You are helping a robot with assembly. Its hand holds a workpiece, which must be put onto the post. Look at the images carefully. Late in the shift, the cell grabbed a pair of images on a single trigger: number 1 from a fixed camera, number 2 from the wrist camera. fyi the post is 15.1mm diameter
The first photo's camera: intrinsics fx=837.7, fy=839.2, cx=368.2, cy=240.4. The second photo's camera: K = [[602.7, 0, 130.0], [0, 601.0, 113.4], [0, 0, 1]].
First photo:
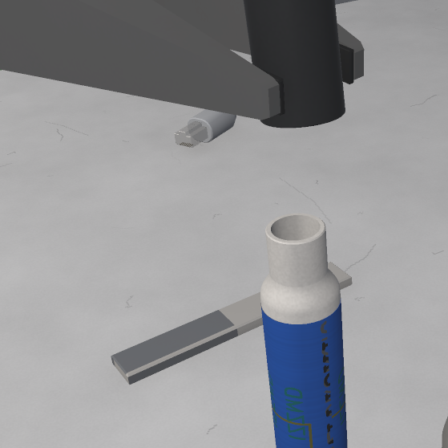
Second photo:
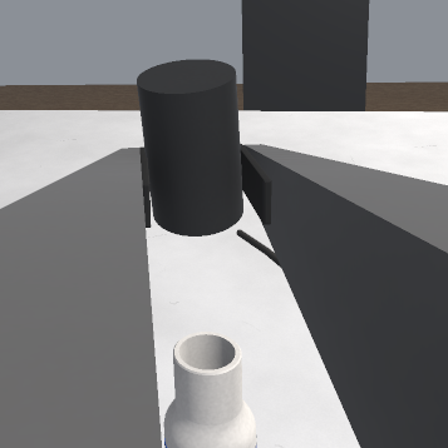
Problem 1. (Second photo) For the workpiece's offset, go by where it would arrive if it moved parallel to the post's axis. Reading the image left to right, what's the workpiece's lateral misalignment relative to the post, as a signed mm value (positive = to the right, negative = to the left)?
-1 mm
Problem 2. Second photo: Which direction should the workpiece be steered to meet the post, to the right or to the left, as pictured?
It should be steered to the right.
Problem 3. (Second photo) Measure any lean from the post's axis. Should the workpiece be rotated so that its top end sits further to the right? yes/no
yes
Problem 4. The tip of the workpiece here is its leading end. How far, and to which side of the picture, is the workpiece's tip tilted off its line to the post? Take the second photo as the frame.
3° to the right
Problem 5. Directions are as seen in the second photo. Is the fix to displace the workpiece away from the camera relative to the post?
No
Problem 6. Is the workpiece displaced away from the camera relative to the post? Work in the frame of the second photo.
Yes
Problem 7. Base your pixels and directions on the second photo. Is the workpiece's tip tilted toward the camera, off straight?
No.
